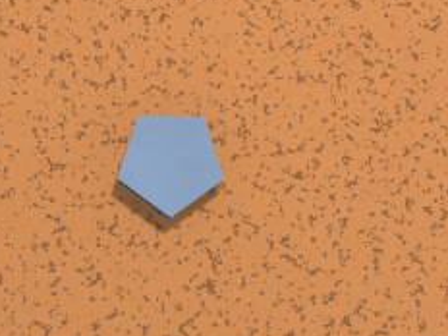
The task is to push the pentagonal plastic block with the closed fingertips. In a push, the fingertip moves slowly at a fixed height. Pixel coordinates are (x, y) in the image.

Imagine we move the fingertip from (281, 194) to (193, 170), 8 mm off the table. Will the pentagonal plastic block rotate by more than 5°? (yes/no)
no
